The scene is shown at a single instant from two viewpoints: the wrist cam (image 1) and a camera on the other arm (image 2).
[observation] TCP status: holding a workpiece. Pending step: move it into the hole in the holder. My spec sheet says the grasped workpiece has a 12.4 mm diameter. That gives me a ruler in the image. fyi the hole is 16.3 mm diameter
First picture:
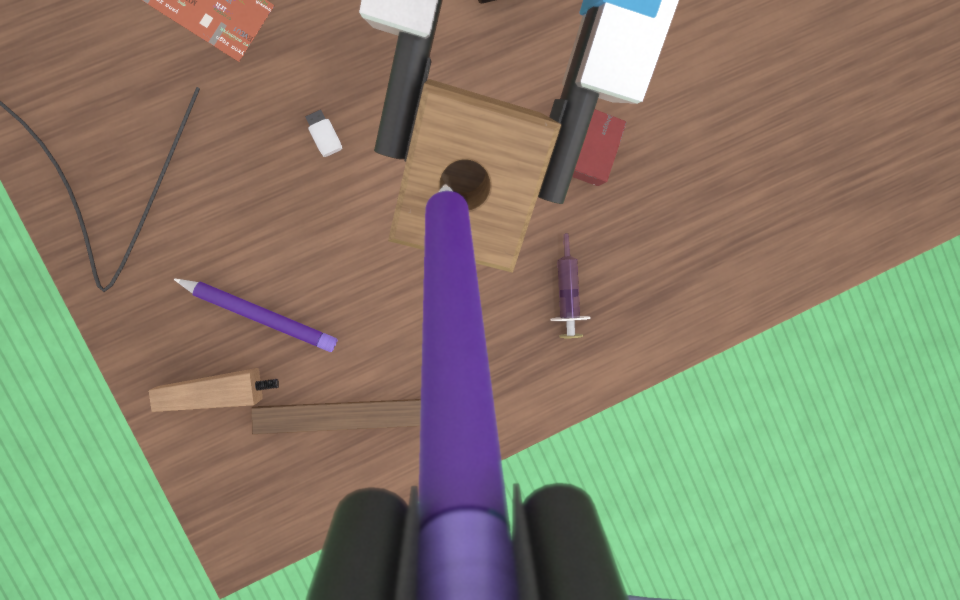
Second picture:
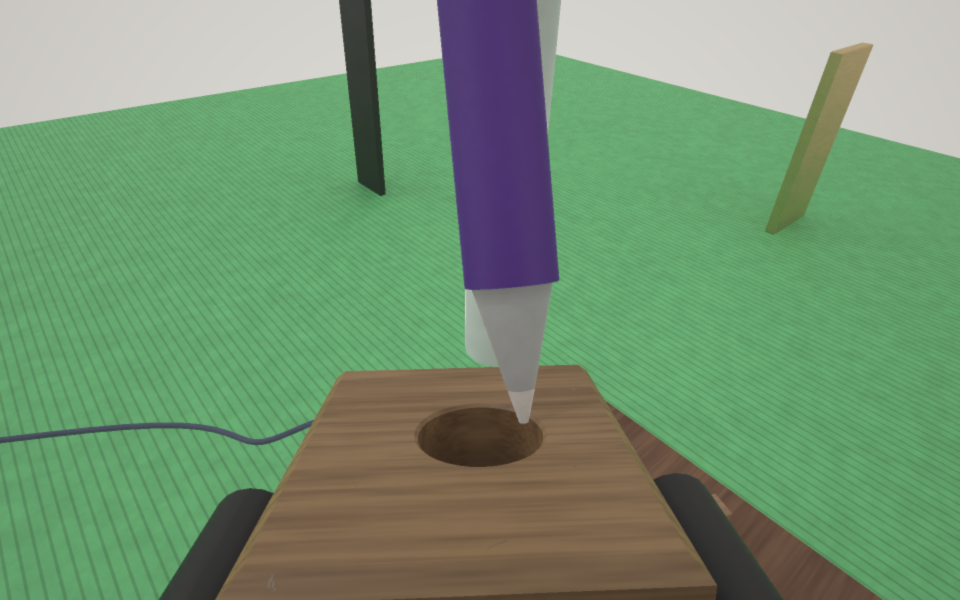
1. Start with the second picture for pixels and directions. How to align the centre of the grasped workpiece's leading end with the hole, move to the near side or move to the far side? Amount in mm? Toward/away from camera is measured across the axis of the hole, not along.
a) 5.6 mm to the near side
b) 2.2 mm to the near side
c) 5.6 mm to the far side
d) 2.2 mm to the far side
b

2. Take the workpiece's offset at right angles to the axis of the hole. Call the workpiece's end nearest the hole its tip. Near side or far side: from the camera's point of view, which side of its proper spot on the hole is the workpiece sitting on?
Far side

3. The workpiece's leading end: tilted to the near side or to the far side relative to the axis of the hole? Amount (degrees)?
near side, 9°

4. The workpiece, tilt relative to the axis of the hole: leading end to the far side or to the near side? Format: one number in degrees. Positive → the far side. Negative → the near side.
-9

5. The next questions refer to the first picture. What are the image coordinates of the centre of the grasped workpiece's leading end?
(445,186)

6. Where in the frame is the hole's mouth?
(465,185)

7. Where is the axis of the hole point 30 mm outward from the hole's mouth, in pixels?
(467,209)

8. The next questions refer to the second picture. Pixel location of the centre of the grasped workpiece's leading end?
(523,422)

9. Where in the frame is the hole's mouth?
(480,431)

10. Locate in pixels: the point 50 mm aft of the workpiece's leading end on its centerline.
(489,36)

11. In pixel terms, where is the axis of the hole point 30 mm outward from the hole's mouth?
(476,198)

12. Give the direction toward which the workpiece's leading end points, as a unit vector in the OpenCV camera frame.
[0.09, 0.99, 0.09]

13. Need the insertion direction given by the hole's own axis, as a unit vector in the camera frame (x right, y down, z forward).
[0.02, 0.97, 0.25]

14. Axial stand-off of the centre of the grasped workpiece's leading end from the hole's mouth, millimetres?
0.3 mm

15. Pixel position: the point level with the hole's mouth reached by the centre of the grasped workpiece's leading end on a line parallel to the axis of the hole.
(523,423)

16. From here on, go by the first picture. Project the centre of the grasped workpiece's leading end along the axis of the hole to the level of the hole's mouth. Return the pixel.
(445,186)

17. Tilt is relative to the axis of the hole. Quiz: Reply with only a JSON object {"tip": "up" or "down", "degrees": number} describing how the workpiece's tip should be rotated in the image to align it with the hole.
{"tip": "down", "degrees": 10}

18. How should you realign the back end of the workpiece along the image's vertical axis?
Tilt it up

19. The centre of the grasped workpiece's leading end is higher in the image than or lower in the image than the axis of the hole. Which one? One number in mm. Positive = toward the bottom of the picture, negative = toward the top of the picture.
0.0
